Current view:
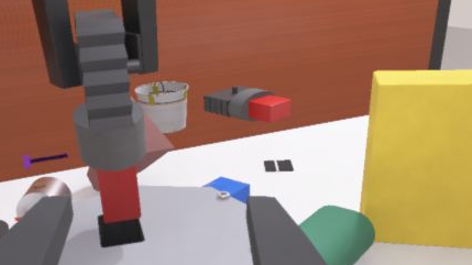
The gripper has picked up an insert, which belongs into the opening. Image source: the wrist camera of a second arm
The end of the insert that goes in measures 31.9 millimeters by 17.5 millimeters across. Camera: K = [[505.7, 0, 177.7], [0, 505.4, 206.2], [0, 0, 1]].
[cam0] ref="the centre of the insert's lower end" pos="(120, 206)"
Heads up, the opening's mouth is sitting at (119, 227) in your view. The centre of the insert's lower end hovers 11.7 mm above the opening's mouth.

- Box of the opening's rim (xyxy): [97, 209, 145, 248]
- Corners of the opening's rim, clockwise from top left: (97, 215), (136, 209), (145, 241), (100, 248)
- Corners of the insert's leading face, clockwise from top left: (101, 196), (133, 192), (140, 218), (105, 223)
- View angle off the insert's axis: 65°
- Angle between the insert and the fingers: 0°
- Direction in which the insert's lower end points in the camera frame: [0.07, 0.90, 0.44]
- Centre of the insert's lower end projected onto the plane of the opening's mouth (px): (122, 227)
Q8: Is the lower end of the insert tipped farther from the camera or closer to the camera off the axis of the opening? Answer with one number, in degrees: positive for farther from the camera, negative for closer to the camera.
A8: 0
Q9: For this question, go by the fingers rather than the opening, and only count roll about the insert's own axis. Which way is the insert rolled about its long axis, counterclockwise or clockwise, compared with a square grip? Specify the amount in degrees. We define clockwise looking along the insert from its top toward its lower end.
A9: 21° clockwise
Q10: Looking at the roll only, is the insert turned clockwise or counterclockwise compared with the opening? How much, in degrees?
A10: 0°
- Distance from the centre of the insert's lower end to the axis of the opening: 1 mm
